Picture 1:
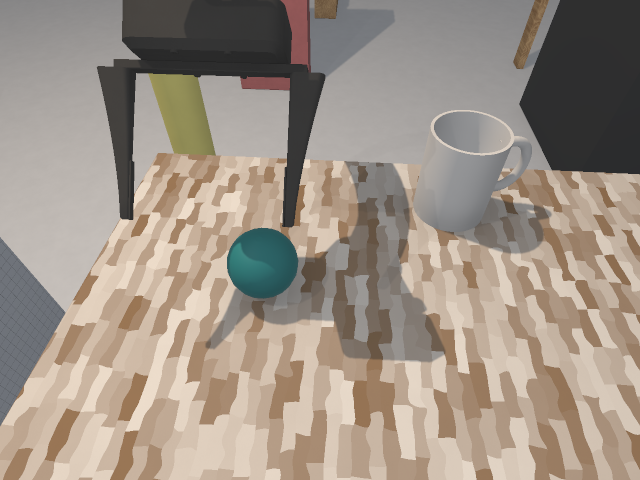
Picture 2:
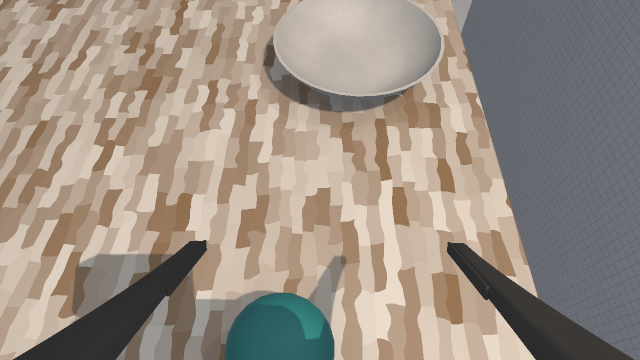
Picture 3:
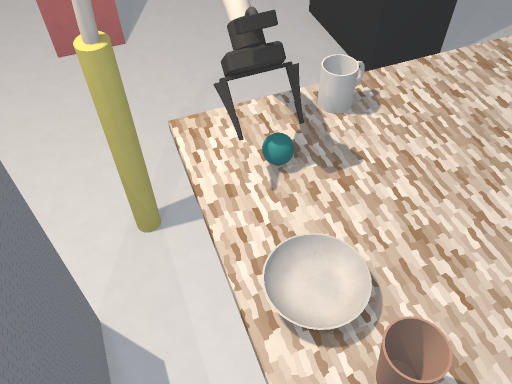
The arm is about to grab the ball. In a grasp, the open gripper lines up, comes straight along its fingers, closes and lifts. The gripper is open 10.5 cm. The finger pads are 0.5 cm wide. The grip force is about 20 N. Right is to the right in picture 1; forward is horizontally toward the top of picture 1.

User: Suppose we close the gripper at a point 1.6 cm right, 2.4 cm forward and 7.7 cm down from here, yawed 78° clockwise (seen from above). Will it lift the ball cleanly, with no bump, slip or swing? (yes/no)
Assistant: yes
